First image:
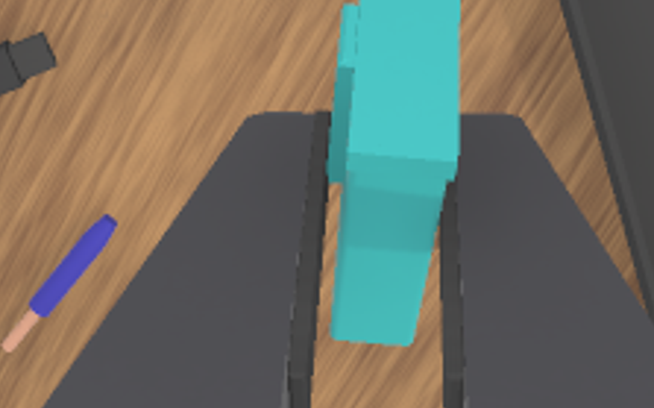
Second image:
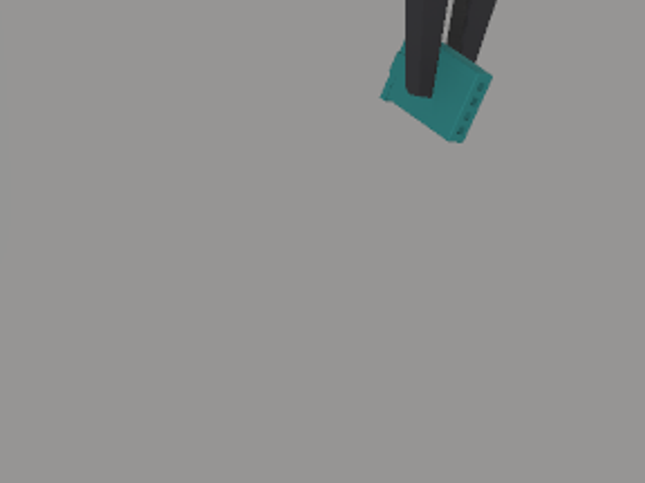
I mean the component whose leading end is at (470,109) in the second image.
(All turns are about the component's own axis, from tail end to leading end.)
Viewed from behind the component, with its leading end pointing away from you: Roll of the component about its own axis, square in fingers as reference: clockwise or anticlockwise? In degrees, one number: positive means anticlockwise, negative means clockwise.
-1.9
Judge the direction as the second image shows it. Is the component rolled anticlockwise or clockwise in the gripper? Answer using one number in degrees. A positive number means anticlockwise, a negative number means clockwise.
+1.9
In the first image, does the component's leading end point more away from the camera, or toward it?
Away
